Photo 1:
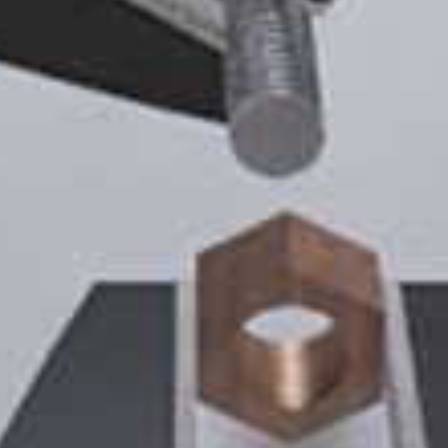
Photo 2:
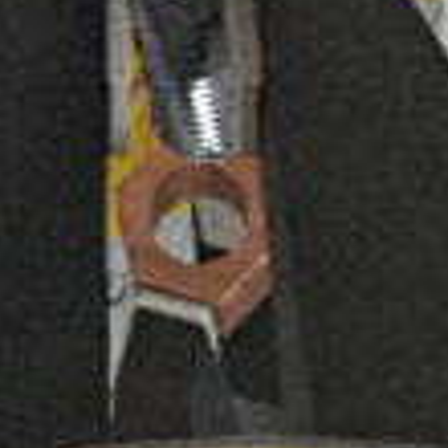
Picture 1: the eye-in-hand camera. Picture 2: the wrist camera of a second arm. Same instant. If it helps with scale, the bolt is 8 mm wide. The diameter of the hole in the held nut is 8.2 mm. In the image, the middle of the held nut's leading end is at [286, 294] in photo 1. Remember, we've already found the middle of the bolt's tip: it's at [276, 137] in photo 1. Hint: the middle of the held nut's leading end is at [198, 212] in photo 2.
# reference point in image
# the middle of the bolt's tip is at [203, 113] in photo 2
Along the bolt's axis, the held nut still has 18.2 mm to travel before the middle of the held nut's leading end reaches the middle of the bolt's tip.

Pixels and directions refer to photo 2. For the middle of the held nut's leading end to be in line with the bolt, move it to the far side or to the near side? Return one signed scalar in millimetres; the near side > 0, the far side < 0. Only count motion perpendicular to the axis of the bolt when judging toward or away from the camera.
0.9

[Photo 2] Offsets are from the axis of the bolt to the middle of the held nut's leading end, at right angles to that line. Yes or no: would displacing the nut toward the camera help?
Yes

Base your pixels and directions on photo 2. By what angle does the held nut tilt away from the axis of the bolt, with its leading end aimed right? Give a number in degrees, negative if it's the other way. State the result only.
3
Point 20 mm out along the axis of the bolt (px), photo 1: [287, 284]
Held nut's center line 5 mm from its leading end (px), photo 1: [289, 340]
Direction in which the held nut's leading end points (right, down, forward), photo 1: [0.02, -0.35, 0.94]
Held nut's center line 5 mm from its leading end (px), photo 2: [201, 237]
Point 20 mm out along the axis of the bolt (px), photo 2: [224, 228]
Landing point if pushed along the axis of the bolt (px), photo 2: [177, 107]
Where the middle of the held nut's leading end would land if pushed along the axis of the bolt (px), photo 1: [277, 160]
